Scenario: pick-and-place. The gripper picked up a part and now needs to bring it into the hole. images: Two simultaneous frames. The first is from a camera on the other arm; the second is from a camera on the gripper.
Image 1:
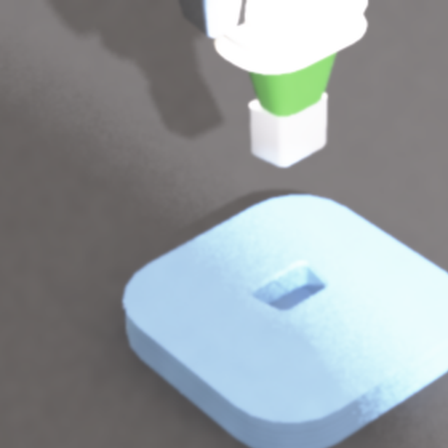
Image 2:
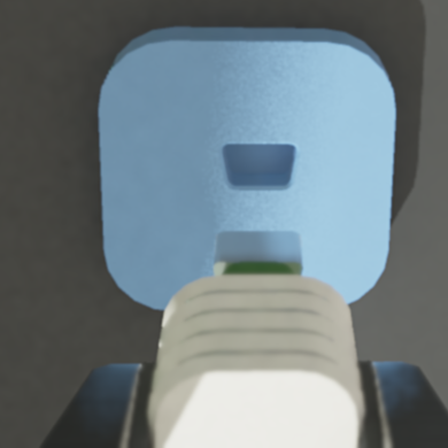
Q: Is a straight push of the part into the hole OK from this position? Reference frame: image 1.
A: Yes. It's lined up and straight, so slide it straight in.
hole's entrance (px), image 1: (291, 286)
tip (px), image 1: (290, 147)
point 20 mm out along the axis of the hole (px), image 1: (290, 193)
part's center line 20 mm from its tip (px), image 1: (290, 34)
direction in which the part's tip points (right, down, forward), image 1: [0.05, 0.69, 0.72]
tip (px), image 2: (258, 252)
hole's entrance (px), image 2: (259, 166)
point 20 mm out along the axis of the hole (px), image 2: (258, 222)
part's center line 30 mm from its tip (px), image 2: (257, 385)
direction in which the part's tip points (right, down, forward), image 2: [-0.05, -0.30, 0.95]
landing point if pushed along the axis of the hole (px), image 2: (259, 166)
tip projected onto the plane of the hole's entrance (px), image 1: (291, 286)
